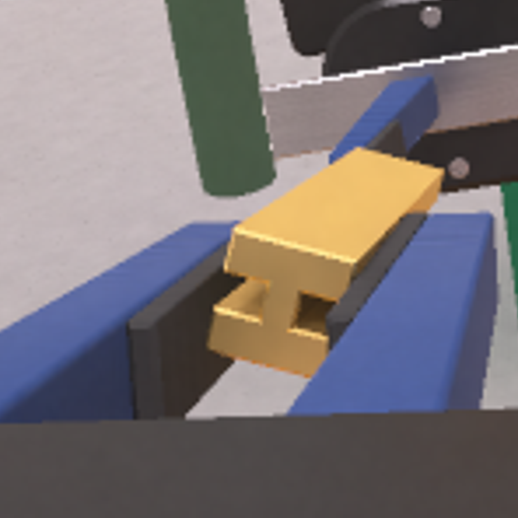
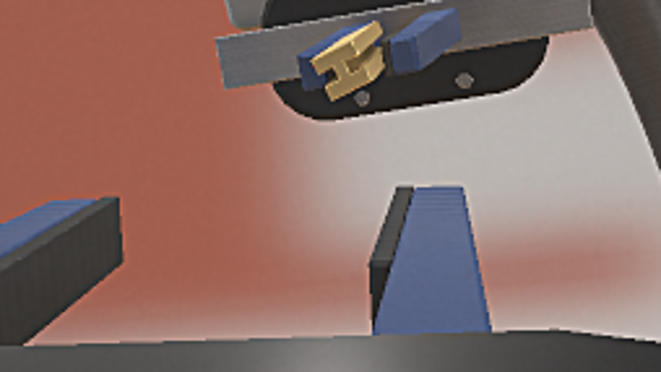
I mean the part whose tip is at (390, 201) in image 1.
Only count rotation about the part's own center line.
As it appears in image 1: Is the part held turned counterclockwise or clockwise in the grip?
clockwise

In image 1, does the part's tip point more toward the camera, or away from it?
away
